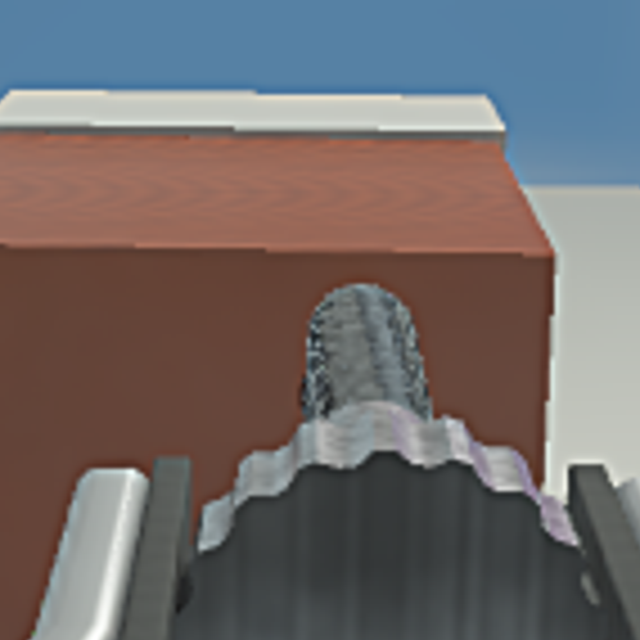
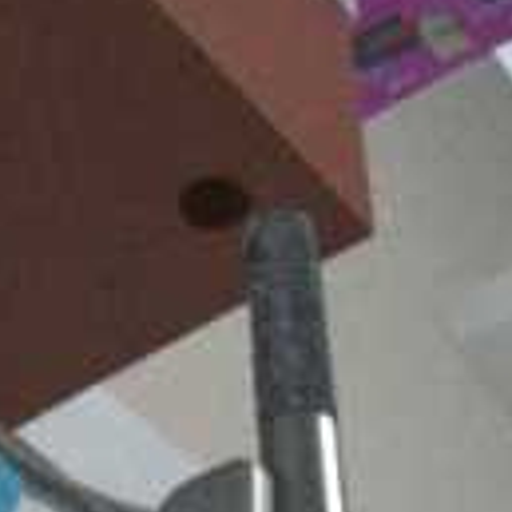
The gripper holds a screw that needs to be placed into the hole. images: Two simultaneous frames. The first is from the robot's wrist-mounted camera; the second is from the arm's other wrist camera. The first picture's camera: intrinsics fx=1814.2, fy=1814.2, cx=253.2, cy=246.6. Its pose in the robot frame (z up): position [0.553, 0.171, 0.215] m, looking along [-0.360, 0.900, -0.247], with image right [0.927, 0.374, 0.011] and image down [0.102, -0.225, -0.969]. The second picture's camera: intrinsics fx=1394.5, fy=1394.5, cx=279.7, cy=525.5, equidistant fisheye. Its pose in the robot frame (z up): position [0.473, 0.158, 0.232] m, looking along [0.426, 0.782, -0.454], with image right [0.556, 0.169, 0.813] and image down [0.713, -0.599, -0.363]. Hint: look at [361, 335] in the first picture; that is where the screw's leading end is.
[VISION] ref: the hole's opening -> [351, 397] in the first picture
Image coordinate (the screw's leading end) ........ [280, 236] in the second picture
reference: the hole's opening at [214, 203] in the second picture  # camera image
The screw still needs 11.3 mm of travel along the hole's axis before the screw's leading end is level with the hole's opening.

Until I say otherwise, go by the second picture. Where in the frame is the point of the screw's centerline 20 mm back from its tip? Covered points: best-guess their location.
[292, 369]
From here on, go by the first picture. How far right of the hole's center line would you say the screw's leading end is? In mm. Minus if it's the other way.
1.1
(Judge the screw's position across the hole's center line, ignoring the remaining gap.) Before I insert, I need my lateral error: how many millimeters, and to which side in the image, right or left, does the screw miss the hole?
1.1 mm, right
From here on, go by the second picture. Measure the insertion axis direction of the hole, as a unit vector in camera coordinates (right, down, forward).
[-0.03, -0.81, 0.59]
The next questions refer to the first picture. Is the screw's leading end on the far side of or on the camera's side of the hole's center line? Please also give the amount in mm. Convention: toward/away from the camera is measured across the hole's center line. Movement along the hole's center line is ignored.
8.6 mm to the camera's side
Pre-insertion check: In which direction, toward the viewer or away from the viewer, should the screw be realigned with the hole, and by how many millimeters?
Away from the viewer, 8.6 mm
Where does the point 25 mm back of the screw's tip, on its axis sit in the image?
[370, 442]
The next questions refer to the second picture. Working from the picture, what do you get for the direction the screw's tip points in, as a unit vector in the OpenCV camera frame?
[-0.06, -0.79, 0.61]
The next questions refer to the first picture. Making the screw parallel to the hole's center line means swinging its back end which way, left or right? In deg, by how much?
0 deg
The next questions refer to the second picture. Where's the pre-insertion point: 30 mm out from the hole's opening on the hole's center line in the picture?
[215, 398]
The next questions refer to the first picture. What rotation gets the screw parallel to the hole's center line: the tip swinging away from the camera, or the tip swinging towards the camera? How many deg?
2 deg towards
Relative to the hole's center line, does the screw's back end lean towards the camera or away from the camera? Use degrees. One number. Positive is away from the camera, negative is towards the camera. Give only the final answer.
-2
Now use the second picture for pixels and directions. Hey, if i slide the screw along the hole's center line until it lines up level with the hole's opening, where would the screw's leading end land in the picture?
[276, 170]
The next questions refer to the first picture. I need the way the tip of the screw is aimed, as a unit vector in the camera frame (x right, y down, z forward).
[0.04, -0.21, 0.98]
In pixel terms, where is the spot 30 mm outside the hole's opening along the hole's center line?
[363, 549]
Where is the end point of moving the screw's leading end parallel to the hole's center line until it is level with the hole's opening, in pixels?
[356, 293]
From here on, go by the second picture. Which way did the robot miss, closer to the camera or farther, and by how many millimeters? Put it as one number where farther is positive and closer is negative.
-4.9 mm
